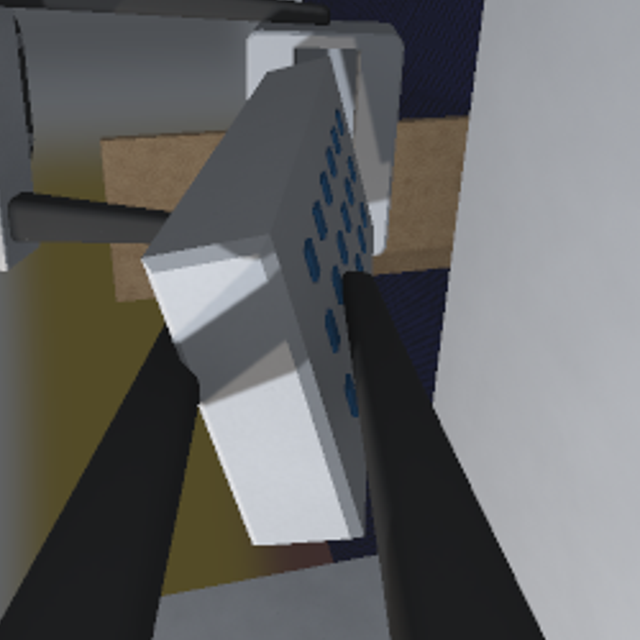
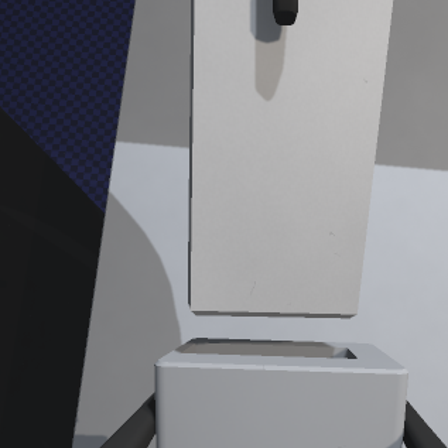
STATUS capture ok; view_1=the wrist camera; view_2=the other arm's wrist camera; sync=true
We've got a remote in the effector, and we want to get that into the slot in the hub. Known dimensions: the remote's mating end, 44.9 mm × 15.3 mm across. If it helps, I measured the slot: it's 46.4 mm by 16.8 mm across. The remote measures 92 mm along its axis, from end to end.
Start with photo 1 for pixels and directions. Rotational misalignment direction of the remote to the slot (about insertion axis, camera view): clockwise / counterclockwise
counterclockwise
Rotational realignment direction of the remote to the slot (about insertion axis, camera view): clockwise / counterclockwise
clockwise
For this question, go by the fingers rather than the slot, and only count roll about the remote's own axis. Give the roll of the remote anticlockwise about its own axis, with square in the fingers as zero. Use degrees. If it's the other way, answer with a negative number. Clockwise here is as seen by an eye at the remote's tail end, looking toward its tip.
17.1
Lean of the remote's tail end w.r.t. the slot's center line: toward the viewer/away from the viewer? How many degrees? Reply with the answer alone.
away, 2.0°
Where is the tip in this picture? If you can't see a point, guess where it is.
(322, 150)
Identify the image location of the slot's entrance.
(323, 138)
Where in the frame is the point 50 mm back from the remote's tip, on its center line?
(299, 247)
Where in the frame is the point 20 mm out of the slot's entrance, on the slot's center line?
(322, 163)
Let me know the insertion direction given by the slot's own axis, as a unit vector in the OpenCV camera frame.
[0.07, -0.35, 0.93]
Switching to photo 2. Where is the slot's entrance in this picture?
(270, 350)
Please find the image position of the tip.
(271, 313)
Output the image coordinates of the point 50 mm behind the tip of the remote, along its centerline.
(284, 114)
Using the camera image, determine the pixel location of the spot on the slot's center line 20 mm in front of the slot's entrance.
(272, 278)
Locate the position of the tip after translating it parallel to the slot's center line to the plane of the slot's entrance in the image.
(270, 350)
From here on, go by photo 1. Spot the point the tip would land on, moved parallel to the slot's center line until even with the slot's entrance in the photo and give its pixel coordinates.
(323, 137)
